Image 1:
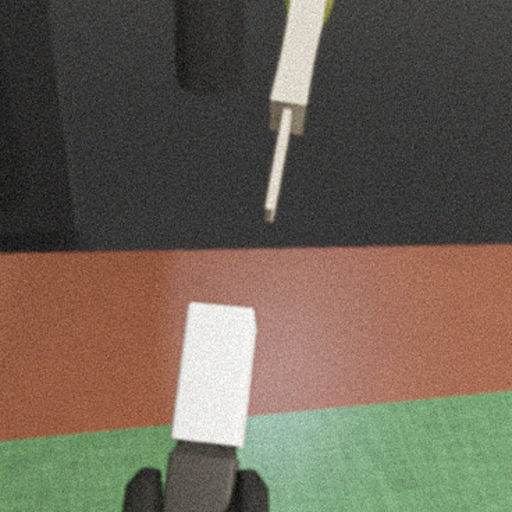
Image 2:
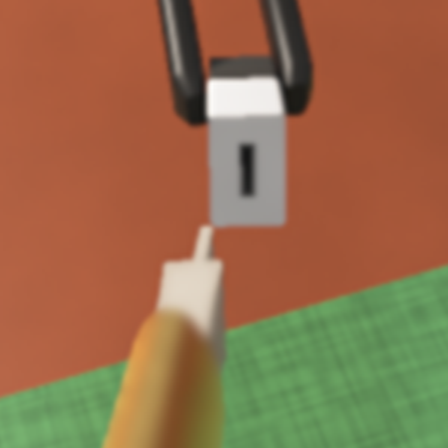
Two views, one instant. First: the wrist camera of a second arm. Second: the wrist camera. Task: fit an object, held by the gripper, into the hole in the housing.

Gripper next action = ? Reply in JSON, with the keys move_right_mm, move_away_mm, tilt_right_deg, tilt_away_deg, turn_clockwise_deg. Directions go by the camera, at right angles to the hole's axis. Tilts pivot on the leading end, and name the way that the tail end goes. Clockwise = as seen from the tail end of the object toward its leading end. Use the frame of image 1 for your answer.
{"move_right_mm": -3.4, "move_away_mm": -2.4, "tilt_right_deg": -4, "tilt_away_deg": 0, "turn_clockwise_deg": 2}
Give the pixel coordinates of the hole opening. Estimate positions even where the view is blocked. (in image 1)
(223, 317)
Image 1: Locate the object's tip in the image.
(269, 215)
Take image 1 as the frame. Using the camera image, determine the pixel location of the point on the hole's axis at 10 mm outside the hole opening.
(235, 221)
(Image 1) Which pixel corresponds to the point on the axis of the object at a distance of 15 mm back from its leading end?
(292, 87)
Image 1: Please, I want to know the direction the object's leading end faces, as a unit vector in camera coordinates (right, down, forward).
[-0.18, 0.96, -0.19]
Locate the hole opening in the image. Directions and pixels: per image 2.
(247, 170)
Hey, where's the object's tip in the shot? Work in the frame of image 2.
(208, 251)
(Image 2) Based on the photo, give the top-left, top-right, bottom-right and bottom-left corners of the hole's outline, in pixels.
(241, 145), (253, 145), (253, 195), (242, 195)
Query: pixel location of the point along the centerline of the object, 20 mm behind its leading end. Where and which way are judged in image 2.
(185, 362)
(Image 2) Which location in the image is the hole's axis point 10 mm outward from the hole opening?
(250, 208)
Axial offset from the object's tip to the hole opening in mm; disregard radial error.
12 mm
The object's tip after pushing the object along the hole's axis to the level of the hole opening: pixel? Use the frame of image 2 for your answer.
(208, 203)
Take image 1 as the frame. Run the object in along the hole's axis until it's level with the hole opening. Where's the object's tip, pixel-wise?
(256, 326)
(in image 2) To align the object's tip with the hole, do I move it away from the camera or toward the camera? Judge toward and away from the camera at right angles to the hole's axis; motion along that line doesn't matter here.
toward
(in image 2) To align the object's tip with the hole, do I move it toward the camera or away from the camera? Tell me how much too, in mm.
3 mm toward
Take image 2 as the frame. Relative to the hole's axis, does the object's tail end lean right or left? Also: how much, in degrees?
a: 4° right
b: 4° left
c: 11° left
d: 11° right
b
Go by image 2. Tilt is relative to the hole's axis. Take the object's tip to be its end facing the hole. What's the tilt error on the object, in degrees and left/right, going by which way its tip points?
4° right
